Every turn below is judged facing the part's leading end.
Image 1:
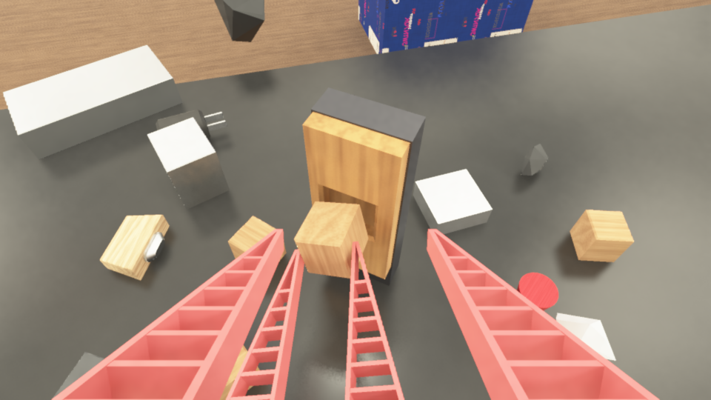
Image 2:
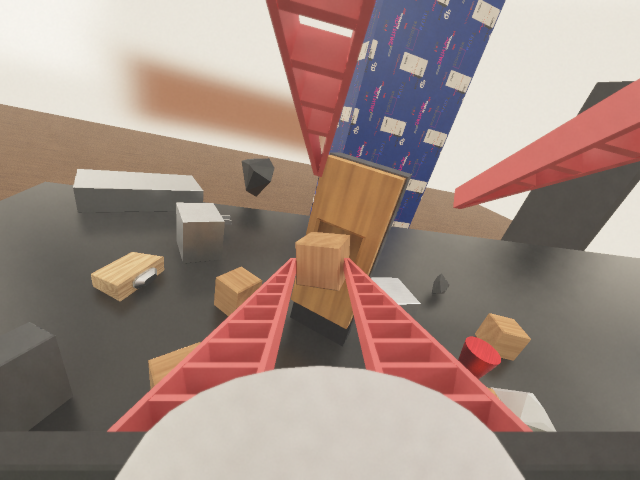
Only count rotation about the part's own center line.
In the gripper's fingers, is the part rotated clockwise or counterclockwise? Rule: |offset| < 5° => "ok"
ok
